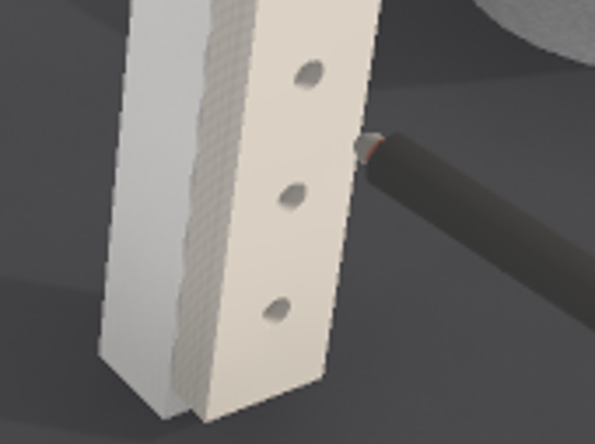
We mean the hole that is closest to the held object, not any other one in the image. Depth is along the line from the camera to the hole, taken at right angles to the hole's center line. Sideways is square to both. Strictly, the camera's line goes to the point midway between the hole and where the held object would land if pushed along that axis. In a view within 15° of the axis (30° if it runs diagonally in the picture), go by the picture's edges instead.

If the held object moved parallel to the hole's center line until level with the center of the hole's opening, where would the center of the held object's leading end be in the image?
(302, 96)
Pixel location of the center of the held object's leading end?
(361, 142)
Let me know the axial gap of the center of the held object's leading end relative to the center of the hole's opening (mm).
13.0 mm
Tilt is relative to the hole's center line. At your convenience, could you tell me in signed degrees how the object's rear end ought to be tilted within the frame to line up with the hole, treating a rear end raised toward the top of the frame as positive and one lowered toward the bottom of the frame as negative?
-4°
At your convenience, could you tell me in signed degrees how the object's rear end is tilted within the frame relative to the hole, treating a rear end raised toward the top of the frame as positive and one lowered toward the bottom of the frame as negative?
+4°
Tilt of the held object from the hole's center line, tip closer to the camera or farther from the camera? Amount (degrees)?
Closer, 5°
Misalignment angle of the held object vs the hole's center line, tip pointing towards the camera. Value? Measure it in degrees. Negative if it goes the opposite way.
5
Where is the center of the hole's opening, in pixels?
(309, 76)
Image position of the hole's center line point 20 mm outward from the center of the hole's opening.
(401, 147)
